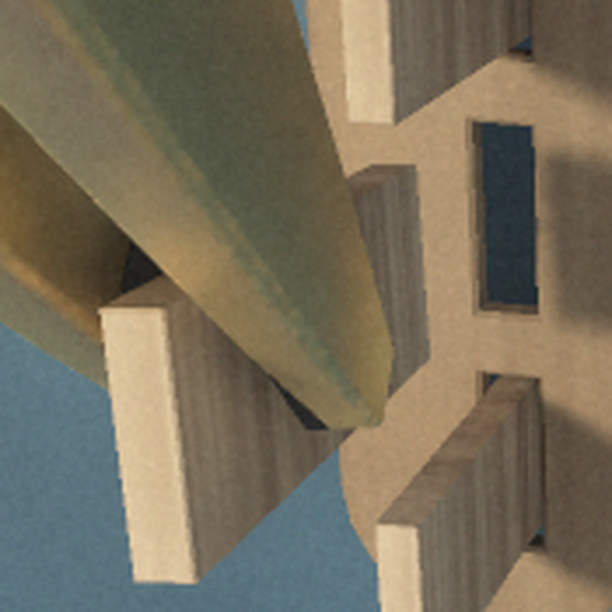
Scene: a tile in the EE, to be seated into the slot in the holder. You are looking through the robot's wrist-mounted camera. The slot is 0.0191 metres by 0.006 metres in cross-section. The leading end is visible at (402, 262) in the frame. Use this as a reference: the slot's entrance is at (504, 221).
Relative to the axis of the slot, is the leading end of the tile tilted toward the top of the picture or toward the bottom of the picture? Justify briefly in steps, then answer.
Leading end at (402, 262)
50 mm back along its center line: (173, 431)
If it were straight, that would be at (116, 508)
The difference has a component of 78.7 px toward the top of the picture
At about 15.22 px/mm, that's 78.7 / 15.22 = 5.2 mm
Its tail end leans asin(5.2 / 50) = 6° that way, so its leading end points toward the bottom of the picture
=> Down
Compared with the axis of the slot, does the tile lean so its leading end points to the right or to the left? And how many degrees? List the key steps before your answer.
Leading end at (402, 262)
50 mm back along its center line: (173, 431)
If it were straight, that would be at (116, 508)
The difference has a component of 67.6 px to the right
At about 15.71 px/mm, that's 67.6 / 15.71 = 4.3 mm
Its tail end leans asin(4.3 / 50) = 5° that way, so its leading end points to the left
=> Left, 5°
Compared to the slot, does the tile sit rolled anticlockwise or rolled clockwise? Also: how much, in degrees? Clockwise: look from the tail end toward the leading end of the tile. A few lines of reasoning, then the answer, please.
Across its leading end, its midline runs from (394, 164) to (409, 357)
Matched to the slot, that would run from (400, 164) to (404, 357)
So it's rolled about 3° anticlockwise
=> Anticlockwise, 3°
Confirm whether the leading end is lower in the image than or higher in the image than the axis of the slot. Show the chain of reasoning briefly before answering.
Leading end at (402, 262), slot at (504, 221)
Gap along the axis ≈ 21.6 mm
Pushed straight in, it lands at (481, 194)
Its miss has a component of 27.0 px toward the top of the picture
Scale that way ≈ 10.06 px/mm
Offset = 27.0 / 10.06 = 2.7 mm
=> Higher
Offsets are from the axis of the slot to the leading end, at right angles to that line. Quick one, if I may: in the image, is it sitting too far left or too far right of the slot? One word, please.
left
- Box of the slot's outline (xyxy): [470, 122, 536, 317]
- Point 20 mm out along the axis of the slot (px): (434, 286)
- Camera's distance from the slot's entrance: 18.7 cm
